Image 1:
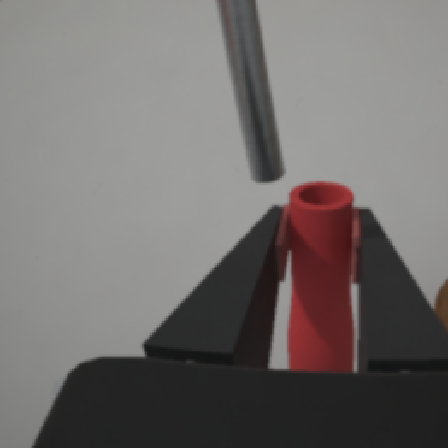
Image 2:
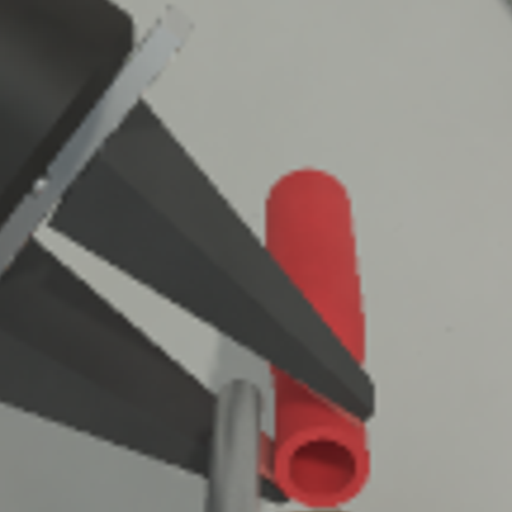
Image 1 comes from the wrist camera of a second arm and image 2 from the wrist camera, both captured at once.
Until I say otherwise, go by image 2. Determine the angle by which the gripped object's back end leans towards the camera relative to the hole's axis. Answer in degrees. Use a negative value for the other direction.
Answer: 10
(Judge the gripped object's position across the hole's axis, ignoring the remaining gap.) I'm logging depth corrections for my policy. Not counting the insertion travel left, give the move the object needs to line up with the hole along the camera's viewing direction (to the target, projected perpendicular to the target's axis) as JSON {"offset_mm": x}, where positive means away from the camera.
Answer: {"offset_mm": 27}
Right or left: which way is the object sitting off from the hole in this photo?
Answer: left
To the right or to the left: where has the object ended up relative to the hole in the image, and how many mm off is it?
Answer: To the left, 15 mm
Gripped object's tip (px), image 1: (268, 174)
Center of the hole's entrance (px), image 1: (321, 194)
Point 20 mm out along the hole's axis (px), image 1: (321, 130)
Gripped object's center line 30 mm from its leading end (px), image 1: (244, 47)
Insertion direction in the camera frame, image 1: [-0.02, 0.93, 0.38]
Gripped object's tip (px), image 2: (239, 400)
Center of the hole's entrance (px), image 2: (322, 468)
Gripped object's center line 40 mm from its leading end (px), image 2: (232, 492)
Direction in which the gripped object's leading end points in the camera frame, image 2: [-0.02, -0.46, 0.89]
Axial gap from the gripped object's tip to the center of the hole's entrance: 19 mm
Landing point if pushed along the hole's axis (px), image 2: (241, 350)
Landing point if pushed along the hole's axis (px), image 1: (271, 245)
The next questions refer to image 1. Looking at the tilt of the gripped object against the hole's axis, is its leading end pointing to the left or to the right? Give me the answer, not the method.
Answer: Right
